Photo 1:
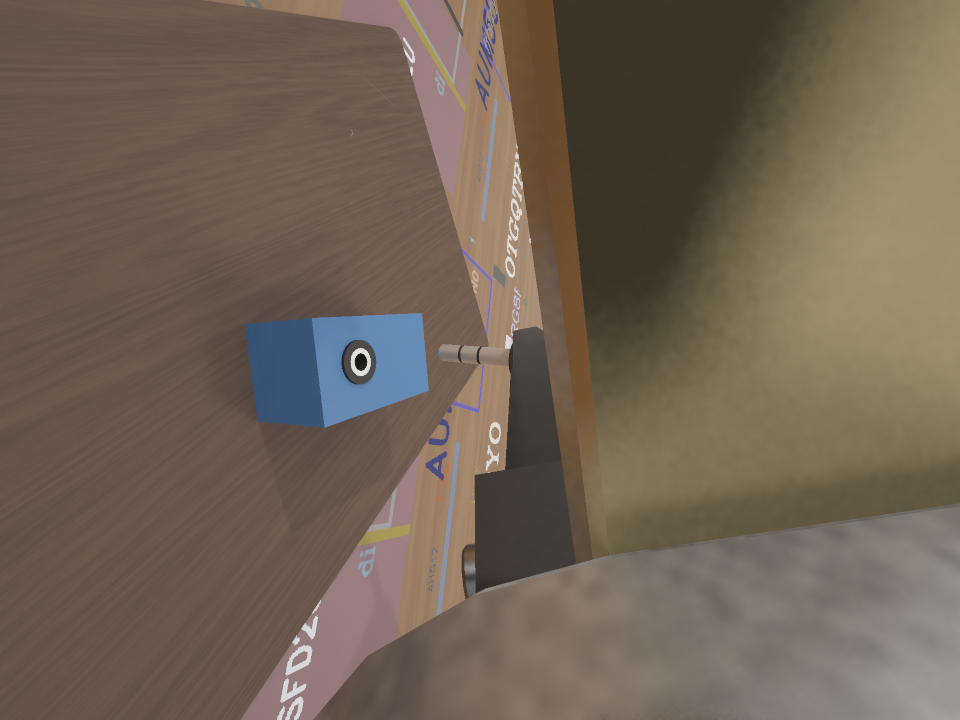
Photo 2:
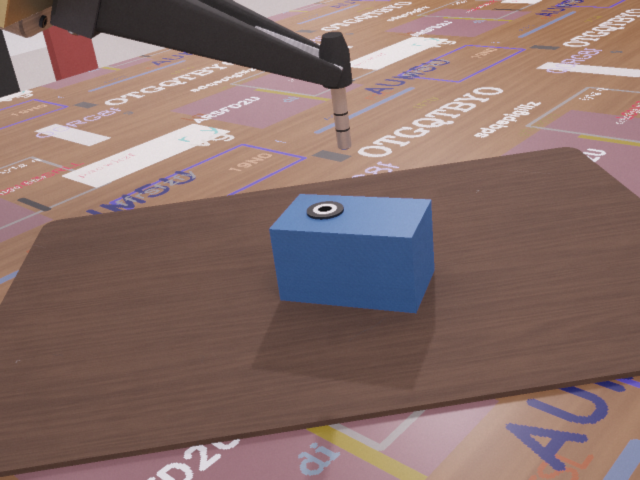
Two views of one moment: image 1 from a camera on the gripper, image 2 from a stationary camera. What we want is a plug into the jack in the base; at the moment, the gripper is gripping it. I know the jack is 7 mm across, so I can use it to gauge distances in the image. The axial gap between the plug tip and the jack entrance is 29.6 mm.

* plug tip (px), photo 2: (344, 147)
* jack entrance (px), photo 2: (325, 208)
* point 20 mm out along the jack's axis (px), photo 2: (320, 168)
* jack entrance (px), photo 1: (360, 362)
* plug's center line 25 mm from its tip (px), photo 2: (338, 94)
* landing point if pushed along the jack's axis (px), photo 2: (350, 208)
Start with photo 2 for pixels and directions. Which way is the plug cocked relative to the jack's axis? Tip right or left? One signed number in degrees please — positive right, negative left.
1
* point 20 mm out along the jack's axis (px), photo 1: (401, 361)
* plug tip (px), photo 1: (441, 352)
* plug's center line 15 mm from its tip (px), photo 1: (476, 355)
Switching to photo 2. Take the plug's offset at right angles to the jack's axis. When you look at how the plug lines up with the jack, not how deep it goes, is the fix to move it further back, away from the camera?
Yes
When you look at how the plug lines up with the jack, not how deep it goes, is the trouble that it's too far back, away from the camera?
No
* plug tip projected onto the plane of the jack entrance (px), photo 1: (381, 353)
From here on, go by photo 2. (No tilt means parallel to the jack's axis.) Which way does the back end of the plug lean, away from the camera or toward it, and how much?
Toward the camera, 6 degrees.
